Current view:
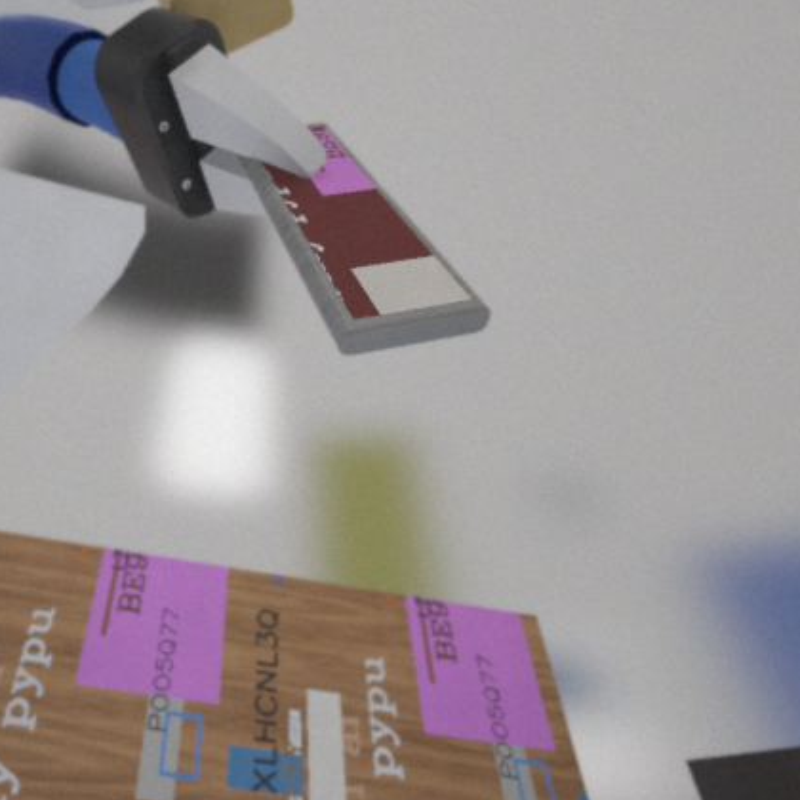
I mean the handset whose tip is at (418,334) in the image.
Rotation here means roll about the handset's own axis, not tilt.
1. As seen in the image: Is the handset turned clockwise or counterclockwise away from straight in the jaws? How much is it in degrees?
clockwise, 16 degrees
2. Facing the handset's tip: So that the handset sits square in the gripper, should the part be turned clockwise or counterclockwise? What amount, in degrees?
counterclockwise, 16 degrees
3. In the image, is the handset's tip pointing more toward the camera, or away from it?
toward
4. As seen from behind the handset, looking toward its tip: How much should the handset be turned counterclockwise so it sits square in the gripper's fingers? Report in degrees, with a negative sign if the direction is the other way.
-16
